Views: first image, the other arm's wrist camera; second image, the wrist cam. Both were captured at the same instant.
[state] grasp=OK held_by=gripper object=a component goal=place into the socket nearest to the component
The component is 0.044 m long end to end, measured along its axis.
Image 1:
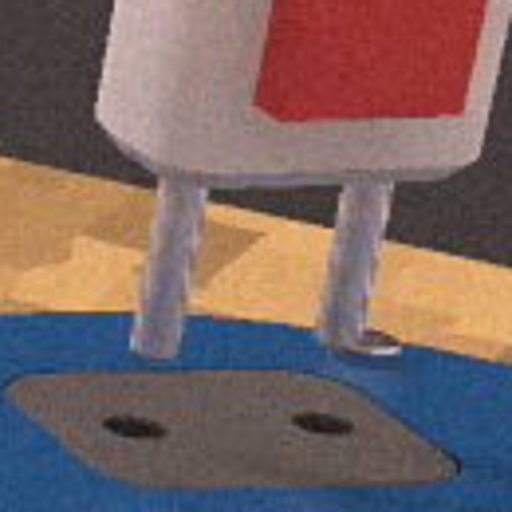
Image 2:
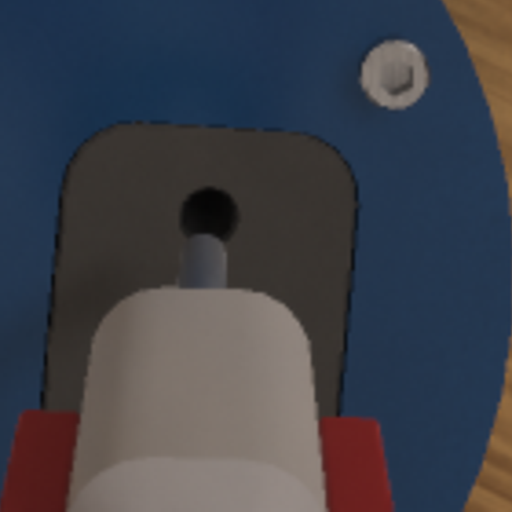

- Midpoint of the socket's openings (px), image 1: (229, 425)
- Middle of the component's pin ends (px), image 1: (245, 348)
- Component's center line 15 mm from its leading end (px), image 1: (276, 190)
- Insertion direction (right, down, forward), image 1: [-0.11, 0.93, 0.36]
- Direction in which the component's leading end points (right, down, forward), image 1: [-0.12, 0.90, 0.42]
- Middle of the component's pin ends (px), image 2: (200, 359)
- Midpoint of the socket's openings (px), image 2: (200, 314)
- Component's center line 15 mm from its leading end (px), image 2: (198, 460)
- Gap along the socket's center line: 7 mm
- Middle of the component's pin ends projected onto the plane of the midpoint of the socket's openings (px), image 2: (196, 314)
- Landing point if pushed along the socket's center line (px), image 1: (231, 427)
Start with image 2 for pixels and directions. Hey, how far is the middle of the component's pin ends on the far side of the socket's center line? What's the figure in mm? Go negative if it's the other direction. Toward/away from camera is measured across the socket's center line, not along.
0
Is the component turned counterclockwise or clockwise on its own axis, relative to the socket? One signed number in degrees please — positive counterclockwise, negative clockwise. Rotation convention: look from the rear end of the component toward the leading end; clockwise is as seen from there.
4
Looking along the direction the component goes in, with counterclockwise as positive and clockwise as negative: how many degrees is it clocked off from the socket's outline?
4°
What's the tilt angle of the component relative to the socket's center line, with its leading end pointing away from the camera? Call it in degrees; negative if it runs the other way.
1
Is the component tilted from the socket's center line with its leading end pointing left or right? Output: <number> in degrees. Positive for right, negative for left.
3
